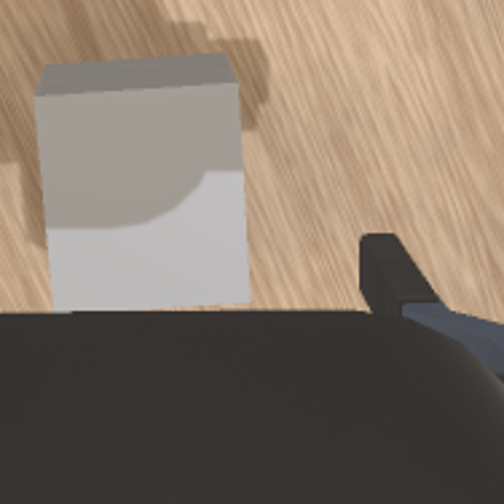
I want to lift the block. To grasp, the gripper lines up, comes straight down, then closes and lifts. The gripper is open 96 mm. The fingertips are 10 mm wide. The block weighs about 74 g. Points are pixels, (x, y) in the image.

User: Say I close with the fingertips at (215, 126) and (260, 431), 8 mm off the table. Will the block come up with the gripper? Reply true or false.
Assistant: false
